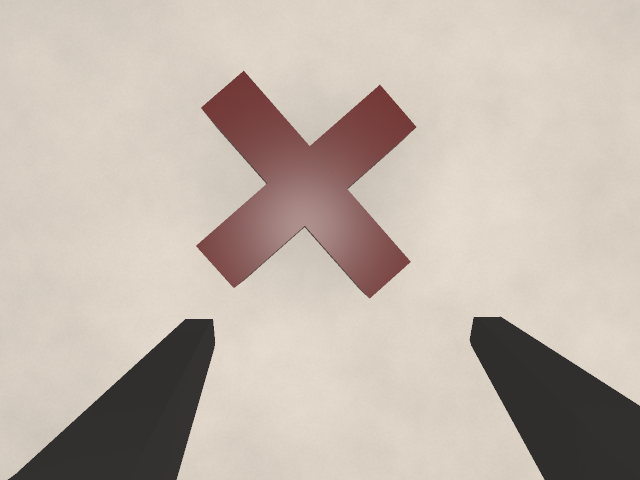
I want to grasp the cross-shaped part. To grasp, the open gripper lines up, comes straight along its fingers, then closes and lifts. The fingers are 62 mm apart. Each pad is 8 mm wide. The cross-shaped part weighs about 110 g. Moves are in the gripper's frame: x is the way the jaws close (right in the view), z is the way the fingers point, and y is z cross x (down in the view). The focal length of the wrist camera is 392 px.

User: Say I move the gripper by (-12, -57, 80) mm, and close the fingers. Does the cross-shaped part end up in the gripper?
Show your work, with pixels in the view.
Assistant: Open fingertips: (216, 80) and (379, 83)
Their height above the table: 37 mm
Way in: clear.
Between the pads: nothing. They close 6 mm short of it.
Answer: No
